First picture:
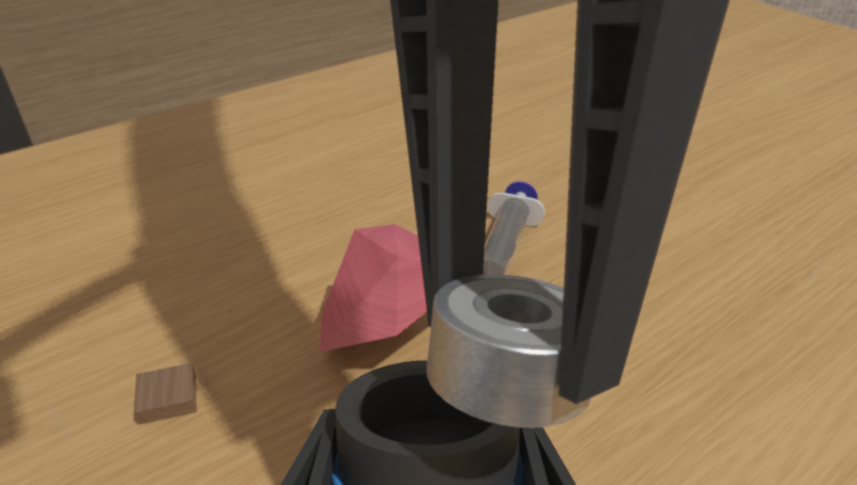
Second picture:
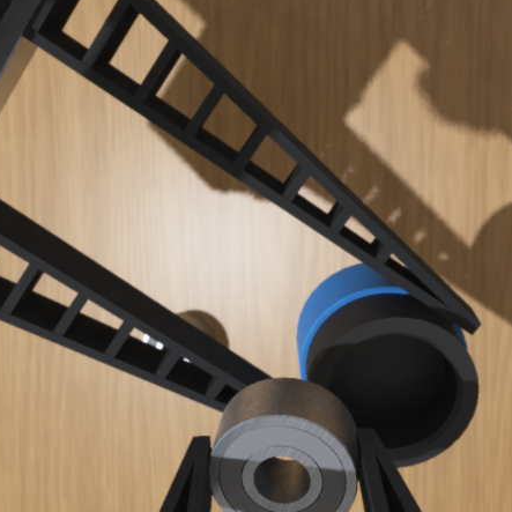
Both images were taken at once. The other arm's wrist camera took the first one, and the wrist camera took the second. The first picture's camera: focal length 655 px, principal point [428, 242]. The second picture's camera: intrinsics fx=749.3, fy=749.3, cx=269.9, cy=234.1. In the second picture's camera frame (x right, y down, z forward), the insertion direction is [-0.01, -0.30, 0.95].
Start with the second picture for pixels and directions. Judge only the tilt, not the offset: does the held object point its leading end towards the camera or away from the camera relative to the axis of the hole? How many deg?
1° towards
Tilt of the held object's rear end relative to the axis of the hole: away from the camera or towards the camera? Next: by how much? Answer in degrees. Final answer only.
1° away
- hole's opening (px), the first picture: [427, 401]
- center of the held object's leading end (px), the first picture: [508, 376]
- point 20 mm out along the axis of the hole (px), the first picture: [427, 317]
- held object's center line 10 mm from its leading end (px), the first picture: [516, 327]
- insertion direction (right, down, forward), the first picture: [0.01, 0.96, 0.28]
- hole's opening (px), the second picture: [394, 395]
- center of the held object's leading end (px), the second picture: [287, 438]
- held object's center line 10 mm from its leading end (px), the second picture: [283, 467]
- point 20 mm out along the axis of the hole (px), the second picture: [409, 443]
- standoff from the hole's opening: 17.3 mm
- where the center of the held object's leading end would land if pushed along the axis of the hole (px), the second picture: [285, 397]
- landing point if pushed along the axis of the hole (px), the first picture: [505, 459]
